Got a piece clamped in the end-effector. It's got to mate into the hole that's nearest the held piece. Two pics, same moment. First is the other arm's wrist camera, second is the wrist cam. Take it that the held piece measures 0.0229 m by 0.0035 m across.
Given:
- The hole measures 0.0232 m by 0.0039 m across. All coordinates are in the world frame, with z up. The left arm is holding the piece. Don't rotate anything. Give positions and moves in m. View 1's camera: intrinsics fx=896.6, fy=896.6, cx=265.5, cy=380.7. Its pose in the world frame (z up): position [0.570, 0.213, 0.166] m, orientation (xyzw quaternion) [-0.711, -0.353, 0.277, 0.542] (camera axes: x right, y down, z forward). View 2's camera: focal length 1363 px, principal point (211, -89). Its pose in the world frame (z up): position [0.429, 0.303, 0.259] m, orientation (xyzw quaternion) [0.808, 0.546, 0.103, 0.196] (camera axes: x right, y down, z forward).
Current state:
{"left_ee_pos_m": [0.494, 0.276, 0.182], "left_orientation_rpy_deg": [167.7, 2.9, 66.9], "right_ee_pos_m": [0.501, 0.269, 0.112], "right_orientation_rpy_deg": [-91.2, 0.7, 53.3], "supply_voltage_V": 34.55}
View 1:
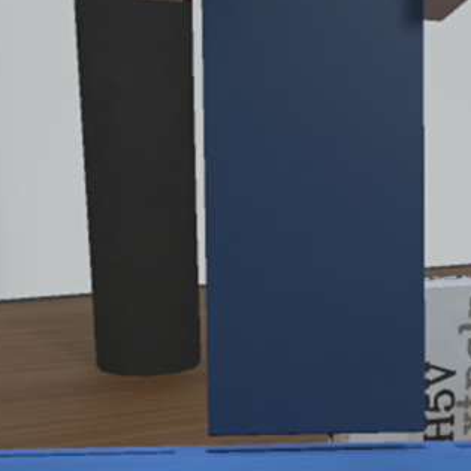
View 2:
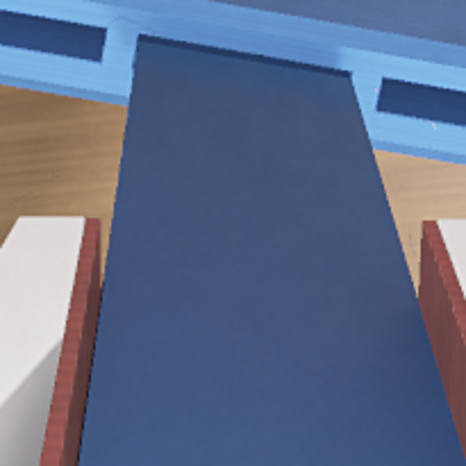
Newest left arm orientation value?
[167.7, 2.9, 66.9]
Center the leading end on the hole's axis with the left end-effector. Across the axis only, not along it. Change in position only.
[0.000, 0.000, 0.000]
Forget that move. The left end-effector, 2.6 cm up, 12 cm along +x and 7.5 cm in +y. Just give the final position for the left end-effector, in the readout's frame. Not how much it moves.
[0.614, 0.351, 0.208]
